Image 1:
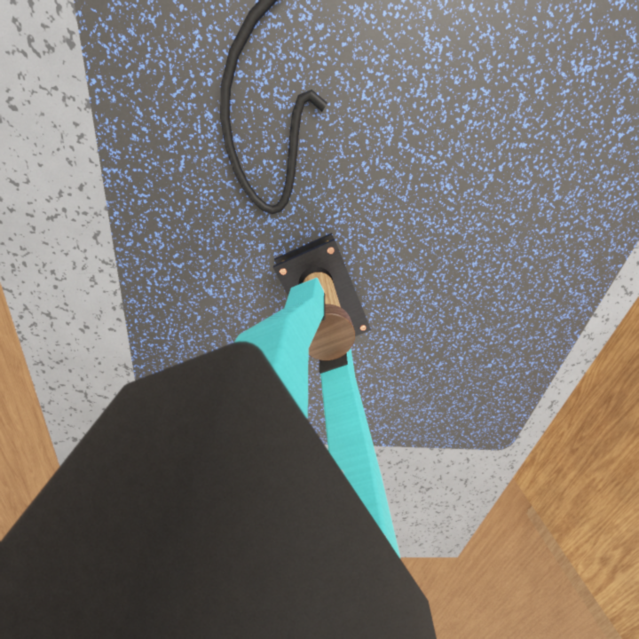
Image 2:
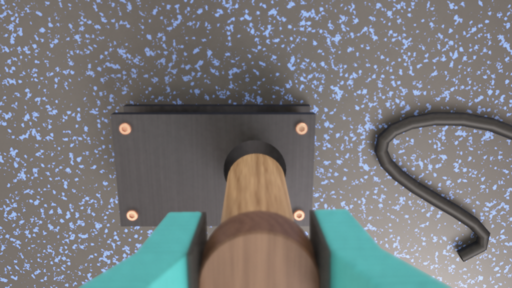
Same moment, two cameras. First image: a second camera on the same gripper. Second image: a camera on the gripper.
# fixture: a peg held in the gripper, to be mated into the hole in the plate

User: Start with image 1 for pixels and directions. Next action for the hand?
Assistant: It's lined up and straight, so slide it straight in.
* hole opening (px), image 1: x=315, y=283
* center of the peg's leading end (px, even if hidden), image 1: x=317, y=286
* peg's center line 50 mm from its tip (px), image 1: x=323, y=318
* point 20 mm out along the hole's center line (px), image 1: x=318, y=294
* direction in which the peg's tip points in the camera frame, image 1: [-0.08, -0.47, 0.88]
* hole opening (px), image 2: x=254, y=170
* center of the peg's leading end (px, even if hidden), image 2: x=256, y=179
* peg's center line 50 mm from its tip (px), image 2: x=257, y=241
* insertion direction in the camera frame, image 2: [0.00, -0.27, 0.96]
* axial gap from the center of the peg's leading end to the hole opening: 7.4 mm
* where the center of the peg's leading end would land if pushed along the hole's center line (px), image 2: x=255, y=172
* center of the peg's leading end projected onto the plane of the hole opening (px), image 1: x=316, y=282
